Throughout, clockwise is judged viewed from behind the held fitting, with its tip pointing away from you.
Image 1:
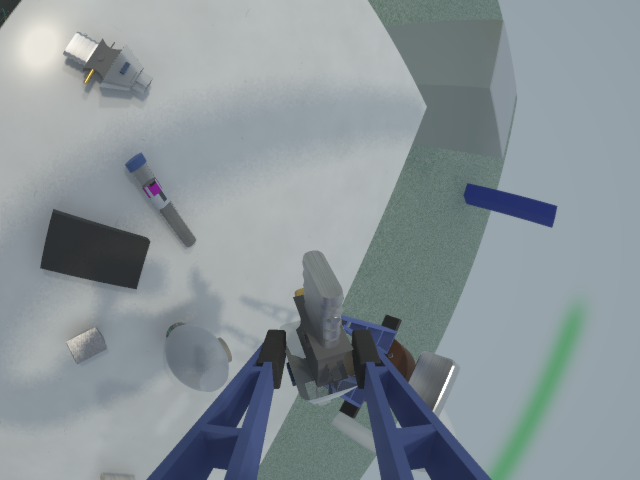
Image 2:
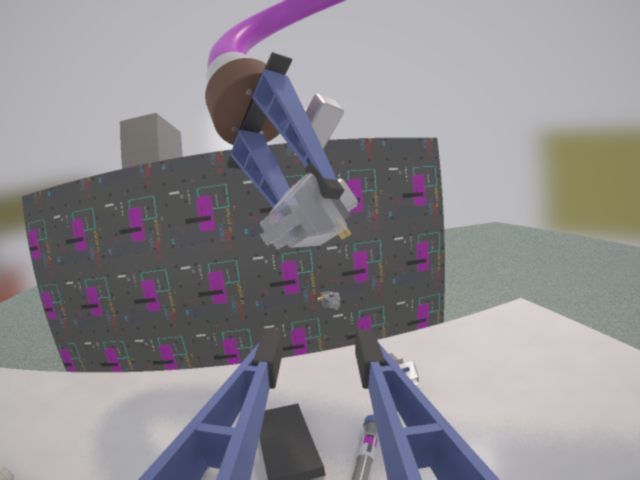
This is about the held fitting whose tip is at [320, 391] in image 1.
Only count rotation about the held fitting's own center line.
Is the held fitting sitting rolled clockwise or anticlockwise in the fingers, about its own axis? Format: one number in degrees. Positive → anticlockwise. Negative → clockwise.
19
